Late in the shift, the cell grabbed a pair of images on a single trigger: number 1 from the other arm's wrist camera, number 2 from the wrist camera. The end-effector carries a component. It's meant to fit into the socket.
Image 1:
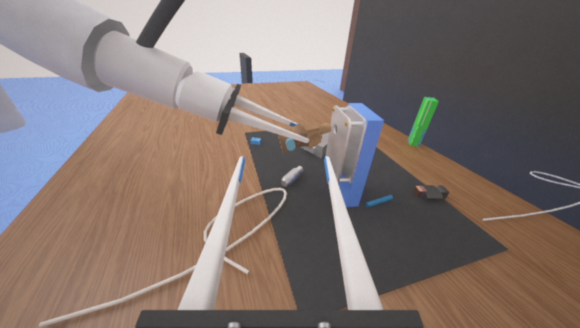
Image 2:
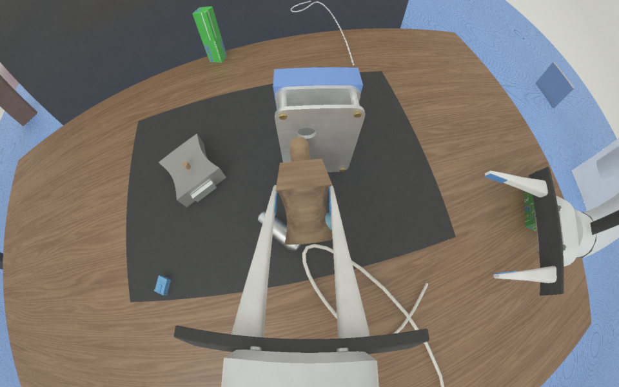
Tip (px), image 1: [330, 127]
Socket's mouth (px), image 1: [335, 129]
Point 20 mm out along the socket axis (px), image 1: [320, 129]
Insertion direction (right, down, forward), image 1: [0.99, -0.04, 0.13]
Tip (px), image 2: [298, 139]
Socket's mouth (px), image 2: [306, 133]
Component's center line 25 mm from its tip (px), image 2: [302, 175]
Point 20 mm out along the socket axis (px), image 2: [307, 158]
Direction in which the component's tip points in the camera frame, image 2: [-0.11, -0.99, 0.11]
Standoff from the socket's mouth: 5 mm
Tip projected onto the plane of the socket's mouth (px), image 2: [298, 133]
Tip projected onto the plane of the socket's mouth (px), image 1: [333, 126]
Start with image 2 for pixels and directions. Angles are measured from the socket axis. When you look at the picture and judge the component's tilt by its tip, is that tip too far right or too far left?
The tip is too far left.
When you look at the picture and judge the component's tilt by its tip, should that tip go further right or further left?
The tip should go further right.
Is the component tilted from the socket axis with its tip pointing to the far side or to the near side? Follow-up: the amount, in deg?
15 degrees to the near side
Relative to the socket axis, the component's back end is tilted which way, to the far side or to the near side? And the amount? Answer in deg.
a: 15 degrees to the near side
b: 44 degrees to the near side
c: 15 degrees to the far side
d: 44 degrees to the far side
c
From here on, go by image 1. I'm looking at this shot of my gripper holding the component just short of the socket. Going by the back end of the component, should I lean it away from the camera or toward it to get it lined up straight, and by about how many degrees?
Toward the camera, 3°
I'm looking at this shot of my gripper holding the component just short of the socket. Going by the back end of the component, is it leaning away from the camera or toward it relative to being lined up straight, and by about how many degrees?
Away from the camera, 3°
